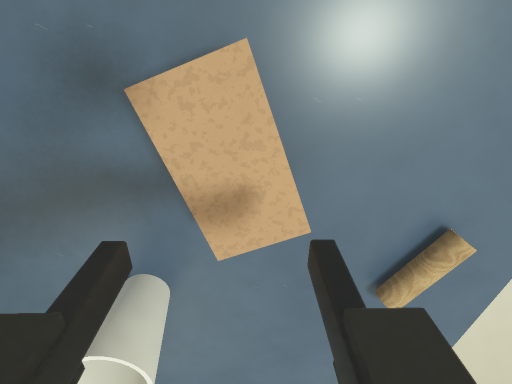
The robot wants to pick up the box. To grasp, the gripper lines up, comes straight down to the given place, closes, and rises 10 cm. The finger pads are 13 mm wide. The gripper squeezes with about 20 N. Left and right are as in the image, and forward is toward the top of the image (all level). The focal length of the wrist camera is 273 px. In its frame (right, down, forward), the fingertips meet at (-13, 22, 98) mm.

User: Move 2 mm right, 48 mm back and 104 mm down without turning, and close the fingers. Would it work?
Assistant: No

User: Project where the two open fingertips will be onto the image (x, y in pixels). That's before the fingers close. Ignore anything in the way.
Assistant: (197, 216) and (278, 215)

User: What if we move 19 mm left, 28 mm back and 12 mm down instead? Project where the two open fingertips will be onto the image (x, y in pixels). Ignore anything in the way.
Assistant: (110, 287) and (254, 285)

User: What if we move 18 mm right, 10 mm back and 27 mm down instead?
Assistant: (197, 232) and (332, 231)

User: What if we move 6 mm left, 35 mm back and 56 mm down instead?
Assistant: (169, 240) and (275, 239)

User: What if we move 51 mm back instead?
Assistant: (154, 347) and (298, 344)

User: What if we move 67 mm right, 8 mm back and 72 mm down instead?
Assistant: (290, 186) and (391, 186)

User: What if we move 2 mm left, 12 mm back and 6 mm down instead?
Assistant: (137, 269) and (297, 267)

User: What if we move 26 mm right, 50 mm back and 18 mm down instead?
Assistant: (217, 308) and (342, 306)
